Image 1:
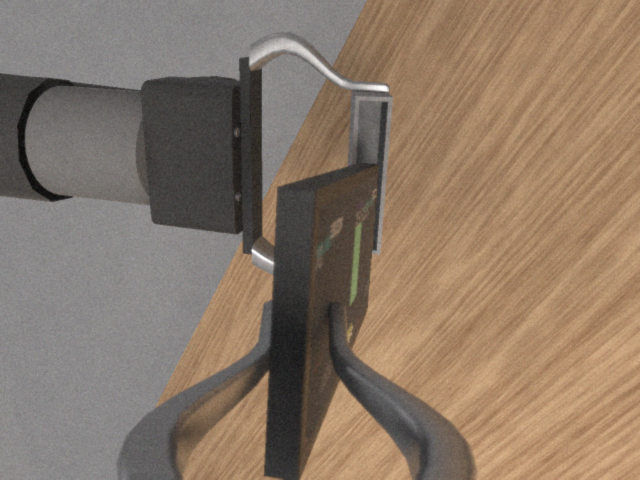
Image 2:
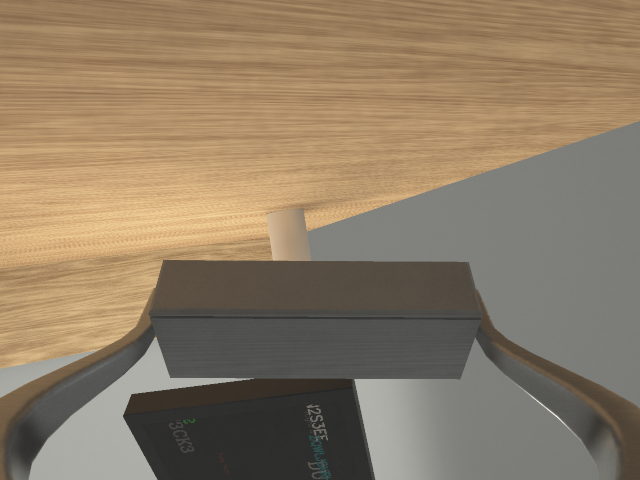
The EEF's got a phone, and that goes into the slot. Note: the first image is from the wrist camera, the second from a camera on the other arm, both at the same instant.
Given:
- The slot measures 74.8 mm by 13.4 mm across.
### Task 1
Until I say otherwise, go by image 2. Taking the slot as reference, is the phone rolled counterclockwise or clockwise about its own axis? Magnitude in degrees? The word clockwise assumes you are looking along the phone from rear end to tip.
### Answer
1° clockwise
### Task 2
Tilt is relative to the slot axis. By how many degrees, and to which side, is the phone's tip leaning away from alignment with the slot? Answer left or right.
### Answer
9 degrees, left
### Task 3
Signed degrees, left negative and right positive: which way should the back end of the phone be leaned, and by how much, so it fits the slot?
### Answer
-9°
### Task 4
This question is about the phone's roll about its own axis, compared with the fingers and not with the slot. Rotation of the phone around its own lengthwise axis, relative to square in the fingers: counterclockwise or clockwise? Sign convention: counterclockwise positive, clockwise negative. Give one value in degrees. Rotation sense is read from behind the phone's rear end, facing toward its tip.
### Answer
-1
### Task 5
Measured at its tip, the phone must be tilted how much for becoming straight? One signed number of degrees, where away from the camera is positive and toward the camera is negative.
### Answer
-14°
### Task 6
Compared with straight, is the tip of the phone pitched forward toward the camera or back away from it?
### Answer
The tip is pitched back away from the camera.
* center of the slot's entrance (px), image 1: (368, 179)
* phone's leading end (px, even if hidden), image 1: (364, 238)
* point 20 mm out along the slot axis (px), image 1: (372, 191)
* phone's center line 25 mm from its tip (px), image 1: (356, 248)
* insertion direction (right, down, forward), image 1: [-0.01, -0.37, 0.93]
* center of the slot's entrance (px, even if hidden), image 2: (315, 351)
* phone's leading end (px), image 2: (236, 390)
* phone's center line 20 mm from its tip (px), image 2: (253, 433)
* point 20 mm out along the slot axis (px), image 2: (315, 388)
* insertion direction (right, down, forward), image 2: [0.01, -0.71, -0.70]
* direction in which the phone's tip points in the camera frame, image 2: [-0.18, -0.84, -0.52]
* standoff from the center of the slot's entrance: 18 mm
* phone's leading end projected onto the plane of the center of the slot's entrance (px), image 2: (230, 357)
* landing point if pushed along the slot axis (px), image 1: (361, 225)
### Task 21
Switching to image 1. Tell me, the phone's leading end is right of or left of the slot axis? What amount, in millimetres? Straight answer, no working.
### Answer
9 mm left
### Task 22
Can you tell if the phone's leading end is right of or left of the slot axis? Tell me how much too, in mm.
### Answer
9 mm left
